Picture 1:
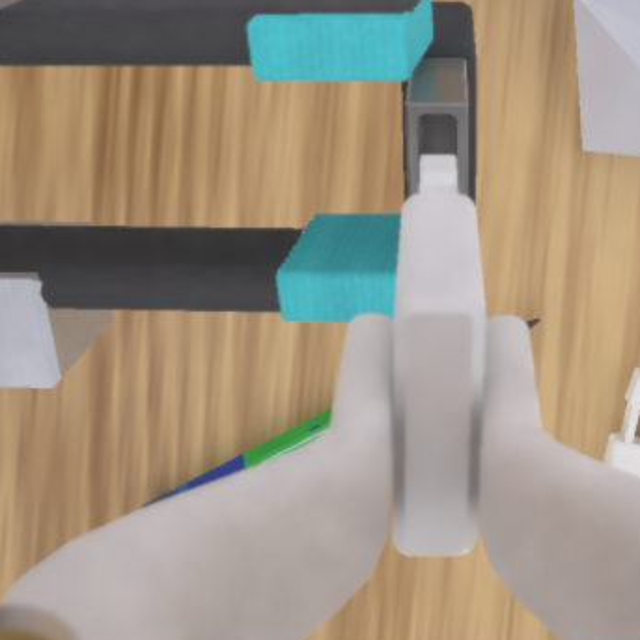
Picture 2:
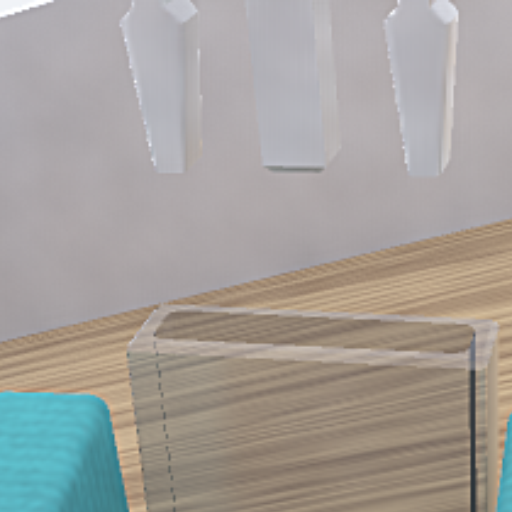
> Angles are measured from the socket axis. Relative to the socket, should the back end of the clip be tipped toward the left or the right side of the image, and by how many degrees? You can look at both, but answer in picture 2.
Toward the right side, 2 degrees

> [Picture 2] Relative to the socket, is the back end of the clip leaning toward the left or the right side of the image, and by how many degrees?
Toward the left side, 2 degrees

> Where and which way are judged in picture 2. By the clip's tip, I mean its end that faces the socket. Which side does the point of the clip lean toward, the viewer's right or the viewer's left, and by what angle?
The viewer's right, 2°
